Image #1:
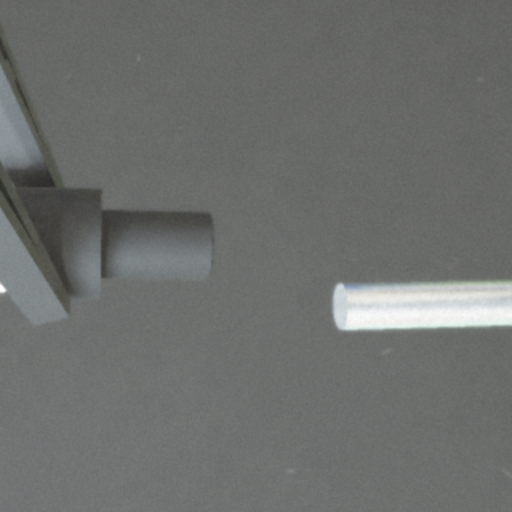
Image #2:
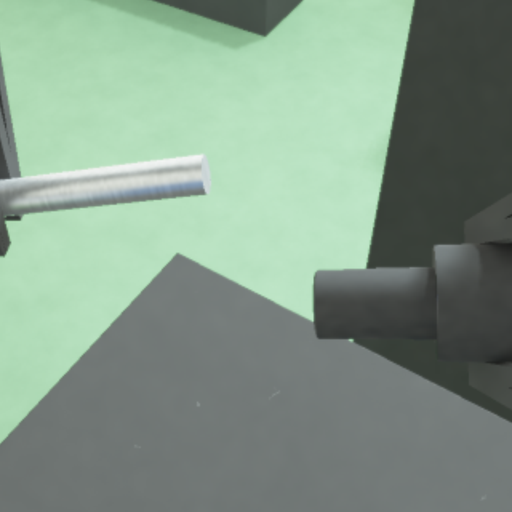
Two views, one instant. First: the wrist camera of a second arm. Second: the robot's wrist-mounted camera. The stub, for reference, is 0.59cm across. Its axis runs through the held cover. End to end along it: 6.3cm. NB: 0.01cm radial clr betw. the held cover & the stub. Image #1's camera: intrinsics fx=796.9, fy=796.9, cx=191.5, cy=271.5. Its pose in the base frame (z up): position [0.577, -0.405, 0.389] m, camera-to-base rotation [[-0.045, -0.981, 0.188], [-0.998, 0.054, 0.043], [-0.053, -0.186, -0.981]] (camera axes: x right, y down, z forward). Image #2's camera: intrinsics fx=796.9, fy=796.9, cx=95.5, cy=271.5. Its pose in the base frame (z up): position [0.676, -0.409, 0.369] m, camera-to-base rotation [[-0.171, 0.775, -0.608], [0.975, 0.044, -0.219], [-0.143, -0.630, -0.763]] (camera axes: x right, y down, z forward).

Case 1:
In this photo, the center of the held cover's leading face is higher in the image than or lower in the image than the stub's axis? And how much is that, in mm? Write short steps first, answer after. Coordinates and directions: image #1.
Leading end at [209, 246], stub at [340, 306]
Gap along the axis ≈ 13.8 mm
Pushed straight on, it lands at [299, 244]
Its miss has a component of 62.2 px toward the top of the picture
Scale that way ≈ 7.12 px/mm
Offset = 62.2 / 7.12 = 8.7 mm
Answer: 8.7 mm higher
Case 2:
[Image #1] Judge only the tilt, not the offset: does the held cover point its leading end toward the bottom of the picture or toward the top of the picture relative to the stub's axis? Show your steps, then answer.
Leading end at [209, 246]
20 mm back along its center line: [75, 243]
If it were straight, that would be at [75, 247]
The difference has a component of 4.7 px toward the top of the picture
At about 6.8 px/mm, that's 4.7 / 6.8 = 0.7 mm
Its tail end leans asin(0.7 / 20) = 2° that way, so its leading end points toward the bottom of the picture
Answer: down
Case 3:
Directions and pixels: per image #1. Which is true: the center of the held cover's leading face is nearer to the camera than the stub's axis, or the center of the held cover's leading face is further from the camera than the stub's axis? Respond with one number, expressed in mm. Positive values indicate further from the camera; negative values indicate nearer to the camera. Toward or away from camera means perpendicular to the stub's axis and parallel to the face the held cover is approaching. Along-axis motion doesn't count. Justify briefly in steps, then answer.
Image #1: leading end at [209, 246], stub at [340, 306]
Image #2: leading end at [316, 304], stub at [206, 174]
Let g be the gap along the axis, d the offset away from image #1's camera, and s the offset downward in image #1
s ≈ -8.7 mm
In image #1 it looks 19.0 mm out along the axis: 0.95 g + 0.31 d + 0.01 s = 19.0
In image #2 it looks 20.8 mm across the axis (down is positive): 0.85 d - 0.53 s = 20.8
Solving: g = 13.9 mm, d = 19.0 mm
Answer: 19.0
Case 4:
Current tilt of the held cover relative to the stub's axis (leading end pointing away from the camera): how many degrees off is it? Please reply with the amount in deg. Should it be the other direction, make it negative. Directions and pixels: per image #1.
-2
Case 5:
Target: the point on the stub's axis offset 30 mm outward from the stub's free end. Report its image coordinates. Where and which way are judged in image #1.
[106, 312]
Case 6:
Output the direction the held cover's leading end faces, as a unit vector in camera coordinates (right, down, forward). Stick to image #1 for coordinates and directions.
[0.99, 0.02, 0.10]
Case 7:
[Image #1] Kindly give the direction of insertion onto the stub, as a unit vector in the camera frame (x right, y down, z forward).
[0.99, -0.02, 0.14]
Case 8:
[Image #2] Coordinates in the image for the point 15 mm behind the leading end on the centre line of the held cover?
[426, 303]
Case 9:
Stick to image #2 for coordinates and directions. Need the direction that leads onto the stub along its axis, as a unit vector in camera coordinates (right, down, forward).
[-0.93, 0.07, 0.35]
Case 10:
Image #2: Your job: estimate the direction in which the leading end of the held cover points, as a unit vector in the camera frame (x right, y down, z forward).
[-0.93, 0.02, 0.36]
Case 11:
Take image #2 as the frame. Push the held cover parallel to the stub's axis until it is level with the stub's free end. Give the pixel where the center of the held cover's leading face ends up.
[223, 309]
